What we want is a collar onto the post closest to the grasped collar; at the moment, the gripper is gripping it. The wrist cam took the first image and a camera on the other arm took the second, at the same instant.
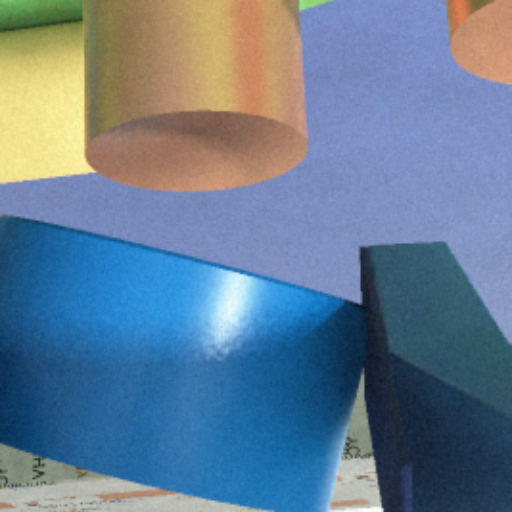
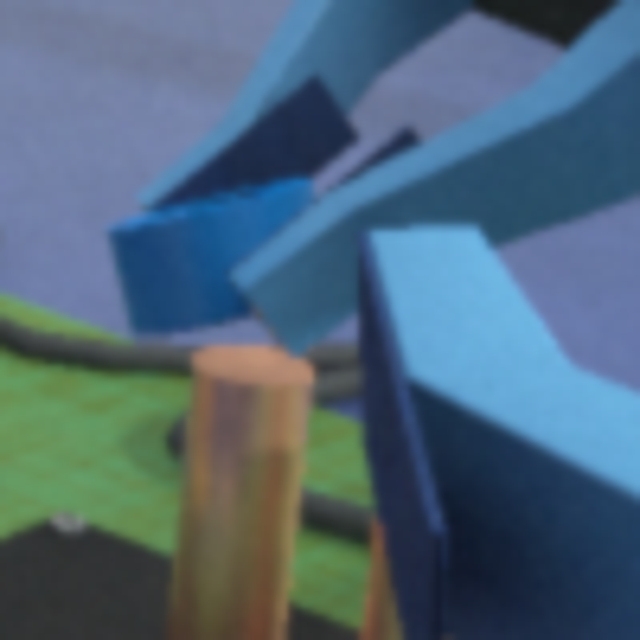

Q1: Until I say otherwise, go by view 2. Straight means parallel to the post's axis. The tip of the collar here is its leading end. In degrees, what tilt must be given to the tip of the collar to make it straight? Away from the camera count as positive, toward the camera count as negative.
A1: +10.8°
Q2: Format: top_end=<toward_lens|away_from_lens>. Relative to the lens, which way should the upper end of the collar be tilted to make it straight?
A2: top_end=toward_lens
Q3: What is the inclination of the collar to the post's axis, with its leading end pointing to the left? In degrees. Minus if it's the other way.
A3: -19.2
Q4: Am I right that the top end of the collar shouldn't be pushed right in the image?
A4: No
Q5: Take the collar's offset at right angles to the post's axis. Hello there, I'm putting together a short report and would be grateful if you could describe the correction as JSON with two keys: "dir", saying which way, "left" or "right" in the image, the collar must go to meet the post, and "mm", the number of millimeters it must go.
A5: {"dir": "right", "mm": 3}
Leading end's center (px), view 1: (187, 263)
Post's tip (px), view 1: (196, 153)
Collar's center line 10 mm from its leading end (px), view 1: (154, 390)
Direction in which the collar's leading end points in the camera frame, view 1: [0.24, -0.96, 0.12]
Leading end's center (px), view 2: (234, 309)
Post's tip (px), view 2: (252, 364)
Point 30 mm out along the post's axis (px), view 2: (273, 160)
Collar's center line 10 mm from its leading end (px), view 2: (218, 241)
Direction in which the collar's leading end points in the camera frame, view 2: [0.23, 0.97, 0.00]
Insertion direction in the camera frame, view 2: [-0.09, 0.98, 0.20]
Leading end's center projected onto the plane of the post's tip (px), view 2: (229, 362)
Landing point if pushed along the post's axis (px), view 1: (183, 168)
